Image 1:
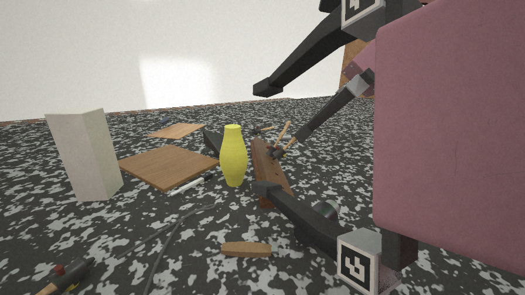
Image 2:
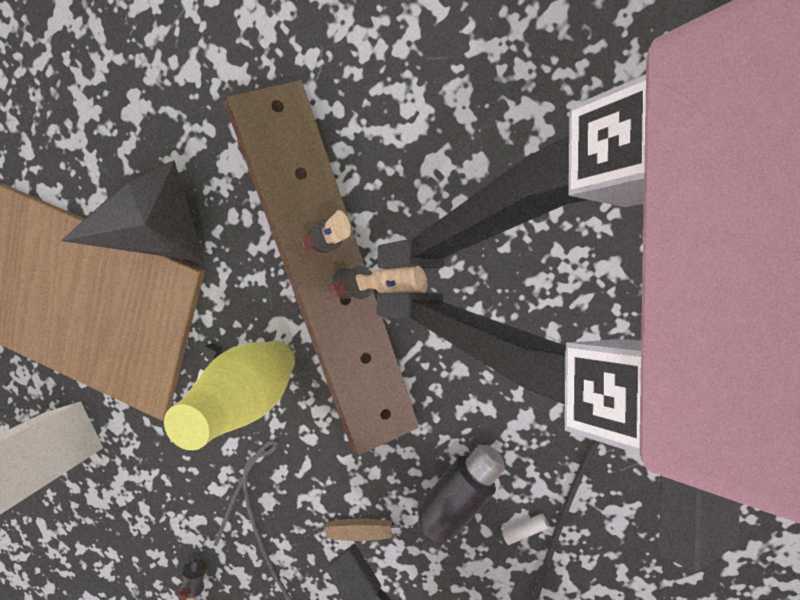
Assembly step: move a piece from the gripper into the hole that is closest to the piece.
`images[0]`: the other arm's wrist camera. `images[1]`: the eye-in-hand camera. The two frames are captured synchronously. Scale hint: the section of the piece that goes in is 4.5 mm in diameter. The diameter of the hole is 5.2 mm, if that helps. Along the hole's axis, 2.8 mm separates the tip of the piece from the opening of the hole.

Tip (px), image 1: (272, 159)
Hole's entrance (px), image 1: (273, 163)
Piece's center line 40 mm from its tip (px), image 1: (293, 139)
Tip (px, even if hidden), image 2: (339, 283)
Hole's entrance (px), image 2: (345, 299)
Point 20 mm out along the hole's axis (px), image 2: (352, 302)
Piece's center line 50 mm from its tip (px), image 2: (397, 280)
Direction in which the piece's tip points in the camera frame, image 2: [-0.52, -0.01, 0.85]
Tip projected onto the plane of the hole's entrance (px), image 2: (338, 283)
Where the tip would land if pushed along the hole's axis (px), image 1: (271, 161)
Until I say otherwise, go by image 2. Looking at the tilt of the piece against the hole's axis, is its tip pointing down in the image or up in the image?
Down
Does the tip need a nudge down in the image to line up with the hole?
Yes
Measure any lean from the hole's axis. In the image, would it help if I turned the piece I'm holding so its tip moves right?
Yes
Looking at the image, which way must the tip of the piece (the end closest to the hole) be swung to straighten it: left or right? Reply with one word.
right
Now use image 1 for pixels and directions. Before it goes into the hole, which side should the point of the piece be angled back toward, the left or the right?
It should be angled back toward the right.
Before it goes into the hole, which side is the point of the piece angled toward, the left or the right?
It's angled toward the left.
